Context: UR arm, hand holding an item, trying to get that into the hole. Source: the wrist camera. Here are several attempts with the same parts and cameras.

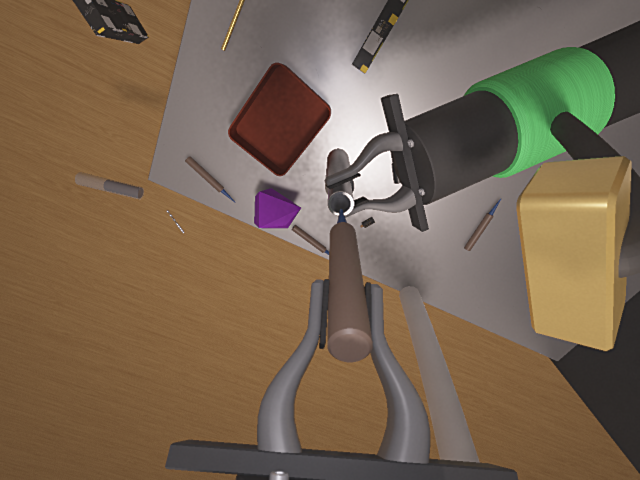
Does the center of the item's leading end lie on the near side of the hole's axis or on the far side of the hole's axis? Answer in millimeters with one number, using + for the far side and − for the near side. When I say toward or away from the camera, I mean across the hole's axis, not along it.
0.0

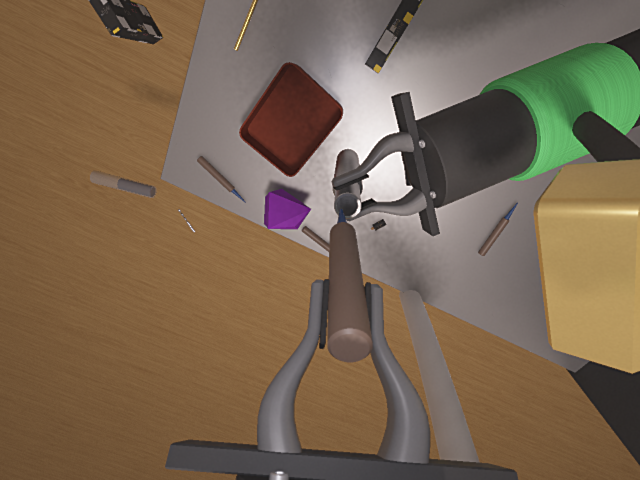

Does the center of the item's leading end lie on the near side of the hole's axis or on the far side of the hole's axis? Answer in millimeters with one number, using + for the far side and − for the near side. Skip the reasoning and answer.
1.3

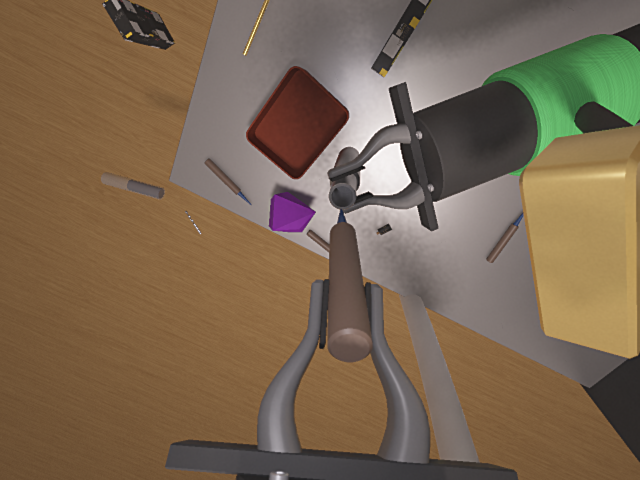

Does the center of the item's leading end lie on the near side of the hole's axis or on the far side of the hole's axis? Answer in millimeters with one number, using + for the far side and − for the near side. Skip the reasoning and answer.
7.3

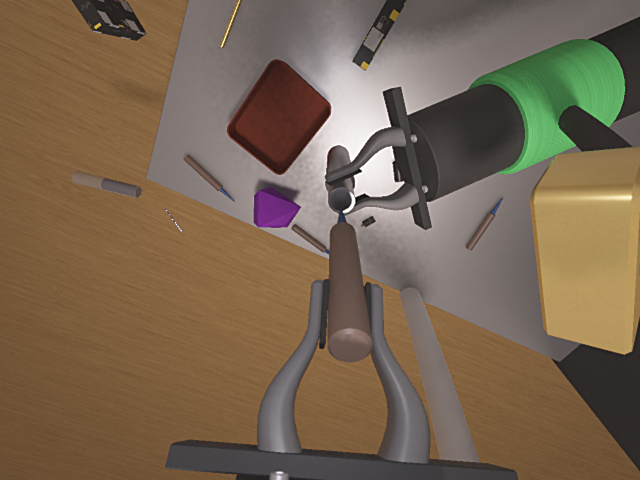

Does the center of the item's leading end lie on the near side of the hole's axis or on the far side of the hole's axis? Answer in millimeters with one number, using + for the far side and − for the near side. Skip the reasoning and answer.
3.9

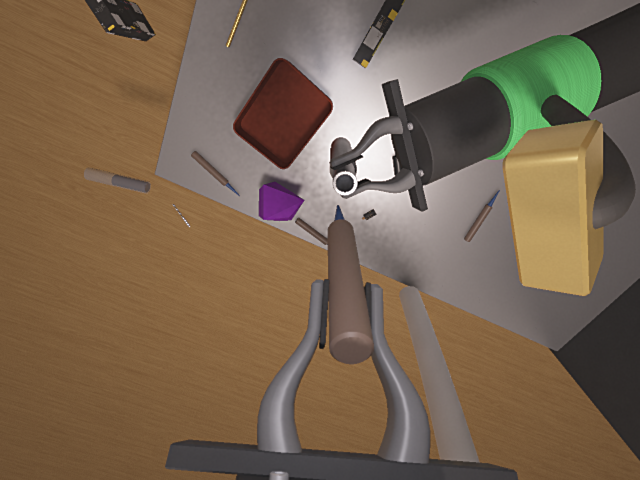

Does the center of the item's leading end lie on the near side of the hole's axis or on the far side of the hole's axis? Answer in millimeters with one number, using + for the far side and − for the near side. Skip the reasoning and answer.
4.4
